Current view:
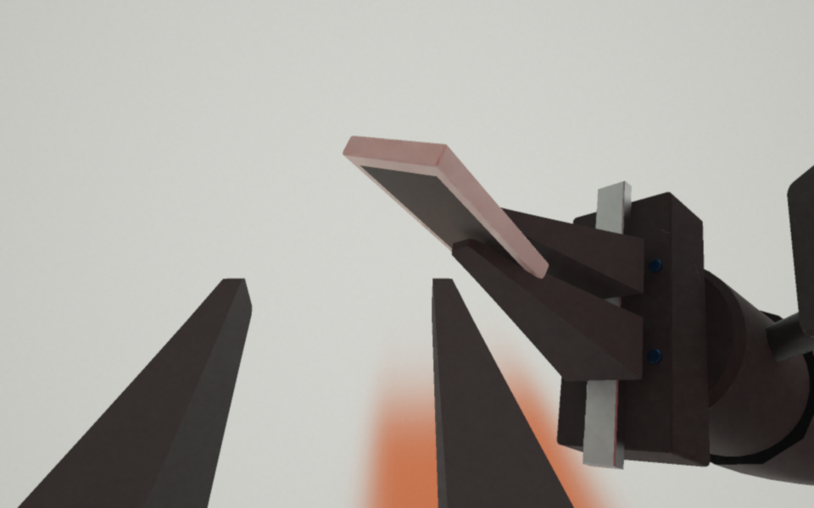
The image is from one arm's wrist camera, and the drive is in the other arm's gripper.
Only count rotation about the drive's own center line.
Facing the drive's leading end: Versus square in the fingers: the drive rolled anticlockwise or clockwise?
Clockwise
